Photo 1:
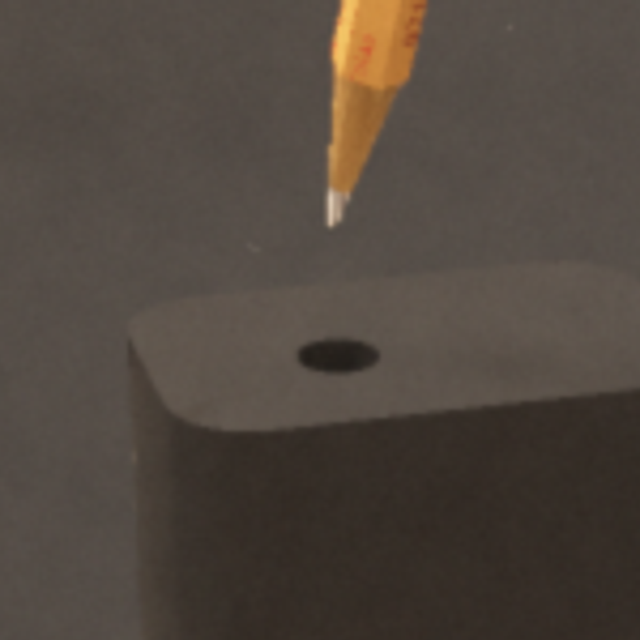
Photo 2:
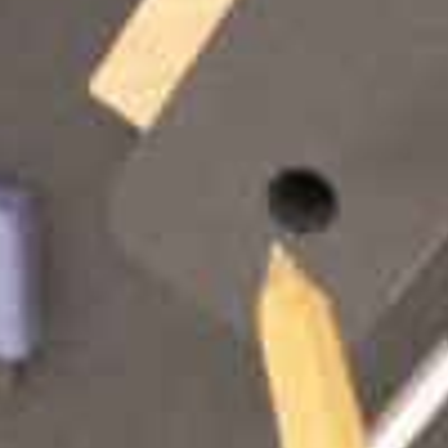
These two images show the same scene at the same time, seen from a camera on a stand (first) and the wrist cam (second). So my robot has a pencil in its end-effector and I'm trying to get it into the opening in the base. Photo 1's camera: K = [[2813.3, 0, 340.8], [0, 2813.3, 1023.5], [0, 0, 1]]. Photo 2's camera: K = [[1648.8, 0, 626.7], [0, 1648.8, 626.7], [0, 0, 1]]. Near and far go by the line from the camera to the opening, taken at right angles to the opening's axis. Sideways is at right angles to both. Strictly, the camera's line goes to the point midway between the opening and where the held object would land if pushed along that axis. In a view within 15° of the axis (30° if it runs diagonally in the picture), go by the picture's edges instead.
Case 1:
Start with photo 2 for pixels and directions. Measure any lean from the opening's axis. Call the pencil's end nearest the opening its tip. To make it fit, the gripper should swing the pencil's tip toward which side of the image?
Right
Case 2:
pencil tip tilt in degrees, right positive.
-14
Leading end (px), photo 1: (332, 225)
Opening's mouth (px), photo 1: (337, 356)
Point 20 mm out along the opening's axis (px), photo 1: (337, 193)
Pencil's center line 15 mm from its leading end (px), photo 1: (359, 108)
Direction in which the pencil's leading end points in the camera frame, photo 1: [-0.21, 0.69, 0.70]
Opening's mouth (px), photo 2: (302, 202)
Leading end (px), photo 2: (277, 247)
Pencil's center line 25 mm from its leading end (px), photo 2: (296, 329)
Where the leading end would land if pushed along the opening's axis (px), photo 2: (296, 201)
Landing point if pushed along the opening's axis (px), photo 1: (332, 354)
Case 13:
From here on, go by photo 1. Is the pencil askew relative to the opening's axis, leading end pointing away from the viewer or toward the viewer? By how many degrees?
9° away
